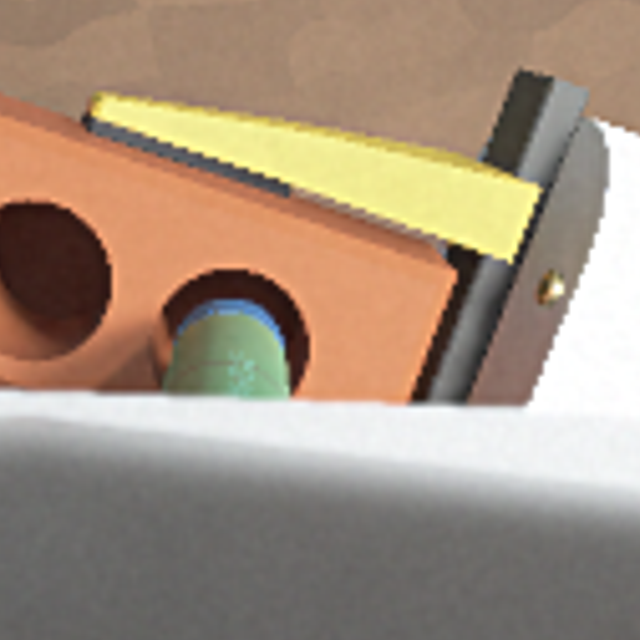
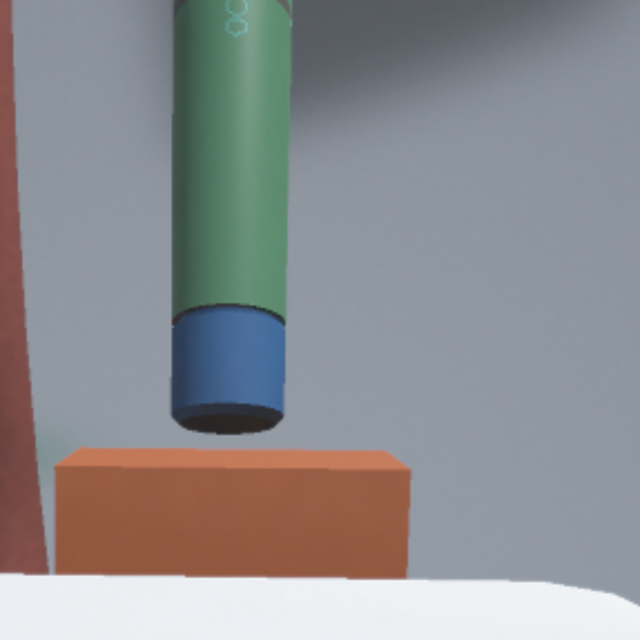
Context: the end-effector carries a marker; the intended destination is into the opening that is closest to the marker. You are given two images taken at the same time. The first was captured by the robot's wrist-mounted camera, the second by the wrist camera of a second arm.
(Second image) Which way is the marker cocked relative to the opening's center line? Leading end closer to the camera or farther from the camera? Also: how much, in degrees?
0°
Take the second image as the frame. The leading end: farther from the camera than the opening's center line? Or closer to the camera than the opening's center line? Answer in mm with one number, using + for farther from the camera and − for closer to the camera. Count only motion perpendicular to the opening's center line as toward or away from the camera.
0.3
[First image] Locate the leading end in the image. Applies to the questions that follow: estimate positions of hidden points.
(228,353)
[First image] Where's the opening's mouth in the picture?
(229,349)
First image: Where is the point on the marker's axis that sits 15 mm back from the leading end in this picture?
(226,375)
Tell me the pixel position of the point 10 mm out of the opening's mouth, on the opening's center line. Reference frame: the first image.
(228,362)
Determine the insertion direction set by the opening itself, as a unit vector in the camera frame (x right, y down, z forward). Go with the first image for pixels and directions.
[0.06, -0.32, 0.95]
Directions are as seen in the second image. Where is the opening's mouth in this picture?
(222,481)
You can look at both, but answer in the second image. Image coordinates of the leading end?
(227,424)
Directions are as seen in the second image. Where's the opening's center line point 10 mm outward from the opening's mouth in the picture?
(223,396)
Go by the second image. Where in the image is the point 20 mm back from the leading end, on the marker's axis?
(229,250)
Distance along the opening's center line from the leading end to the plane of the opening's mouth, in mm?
6.8 mm
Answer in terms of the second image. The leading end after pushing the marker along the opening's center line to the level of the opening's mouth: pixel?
(226,482)
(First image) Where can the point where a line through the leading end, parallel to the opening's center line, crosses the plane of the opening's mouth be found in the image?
(228,344)
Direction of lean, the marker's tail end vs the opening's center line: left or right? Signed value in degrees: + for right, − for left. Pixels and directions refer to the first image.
0
